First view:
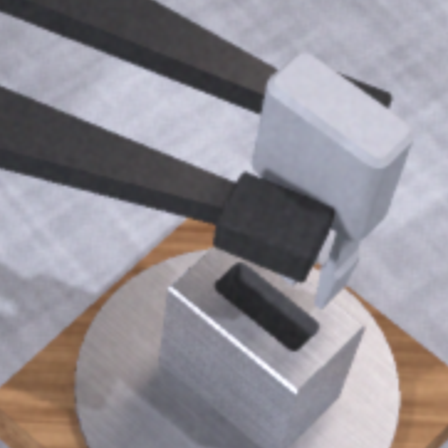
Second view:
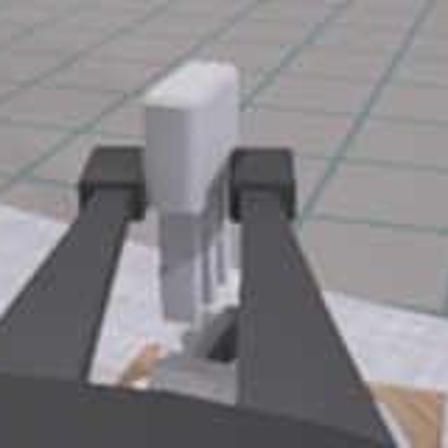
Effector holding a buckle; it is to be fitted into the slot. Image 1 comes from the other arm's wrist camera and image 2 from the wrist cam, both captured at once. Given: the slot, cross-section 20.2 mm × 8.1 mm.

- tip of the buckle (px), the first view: (296, 269)
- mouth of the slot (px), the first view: (266, 306)
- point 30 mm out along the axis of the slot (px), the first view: (293, 199)
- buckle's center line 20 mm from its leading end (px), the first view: (316, 197)
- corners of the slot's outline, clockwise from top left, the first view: (210, 286), (239, 259), (323, 326), (294, 354)
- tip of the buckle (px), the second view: (196, 300)
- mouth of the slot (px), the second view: (228, 332)
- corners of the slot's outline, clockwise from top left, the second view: (226, 303), (266, 309), (231, 365), (187, 356)
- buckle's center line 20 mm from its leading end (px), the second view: (193, 199)
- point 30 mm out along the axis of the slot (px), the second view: (227, 179)
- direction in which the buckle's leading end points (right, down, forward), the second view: [-0.01, 0.96, 0.29]
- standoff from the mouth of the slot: 5.3 mm
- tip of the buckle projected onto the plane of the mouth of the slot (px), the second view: (197, 325)
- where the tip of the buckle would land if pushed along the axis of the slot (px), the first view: (292, 286)
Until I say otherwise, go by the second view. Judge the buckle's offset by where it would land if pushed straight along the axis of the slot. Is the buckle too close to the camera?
No.
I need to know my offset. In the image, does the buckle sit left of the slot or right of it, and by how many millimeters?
Left of it, 5.7 mm
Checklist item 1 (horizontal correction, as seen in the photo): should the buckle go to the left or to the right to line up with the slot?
Right
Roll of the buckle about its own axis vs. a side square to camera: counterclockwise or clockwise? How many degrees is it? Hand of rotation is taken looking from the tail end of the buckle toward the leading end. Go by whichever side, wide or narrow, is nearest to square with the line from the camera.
20° clockwise
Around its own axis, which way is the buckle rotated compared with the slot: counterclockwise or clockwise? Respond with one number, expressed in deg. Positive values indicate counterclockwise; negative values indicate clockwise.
2
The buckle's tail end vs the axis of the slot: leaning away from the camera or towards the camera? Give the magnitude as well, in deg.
0°
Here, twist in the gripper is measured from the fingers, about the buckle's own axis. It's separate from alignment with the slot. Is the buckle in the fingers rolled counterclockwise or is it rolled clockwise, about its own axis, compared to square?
clockwise
